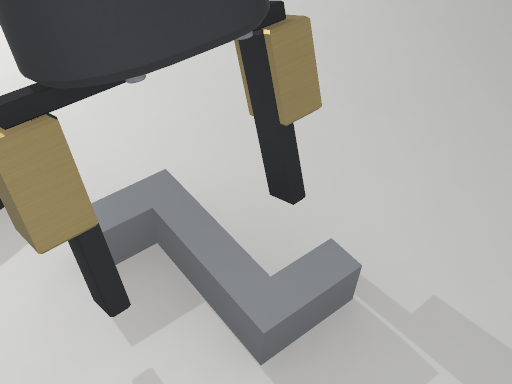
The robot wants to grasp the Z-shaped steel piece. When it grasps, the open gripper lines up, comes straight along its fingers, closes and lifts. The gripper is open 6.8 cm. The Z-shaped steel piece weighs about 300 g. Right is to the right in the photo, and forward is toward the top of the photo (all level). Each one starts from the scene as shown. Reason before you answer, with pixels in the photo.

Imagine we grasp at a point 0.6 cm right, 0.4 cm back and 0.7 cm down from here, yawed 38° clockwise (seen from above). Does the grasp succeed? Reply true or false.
Open fingertips: (127, 272) and (320, 267)
Their height above the table: 0.8 cm
Way in: a finger hits the Z-shaped steel piece at (110, 229).
Answer: false

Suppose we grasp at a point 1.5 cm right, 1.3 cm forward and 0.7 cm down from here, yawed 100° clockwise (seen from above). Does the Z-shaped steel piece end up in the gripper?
Open fingertips: (208, 176) and (301, 297)
Their height above the table: 0.9 cm
Way in: a finger hits the Z-shaped steel piece at (340, 279).
Answer: No

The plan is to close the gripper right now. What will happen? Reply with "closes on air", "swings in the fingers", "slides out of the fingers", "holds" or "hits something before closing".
Open fingertips: (123, 298) and (280, 202)
Their height above the table: 1.6 cm
Way in: clear.
The fingers overlap it by 0.7 cm from their tips.
Width at the pads: 1.4 cm
Once gripped, the pads press on it head-on.
Weight: about 300 g
Center of mass: (209, 258)
The pads can hold that.
Answer: holds

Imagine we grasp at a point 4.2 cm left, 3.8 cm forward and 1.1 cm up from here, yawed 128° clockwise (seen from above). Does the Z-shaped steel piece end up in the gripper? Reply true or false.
Open fingertips: (117, 95) and (89, 213)
Their height above the table: 2.6 cm
Way in: clear.
Between the pads: nothing. They close 0.5 cm short of it.
Answer: false

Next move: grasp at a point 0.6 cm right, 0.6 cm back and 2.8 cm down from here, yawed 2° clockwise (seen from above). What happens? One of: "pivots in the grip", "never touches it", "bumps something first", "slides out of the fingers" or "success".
Open fingertips: (145, 355) and (292, 262)
Their height above the table: -1.3 cm
Way in: a finger hits the table at (280, 225).
Answer: bumps something first
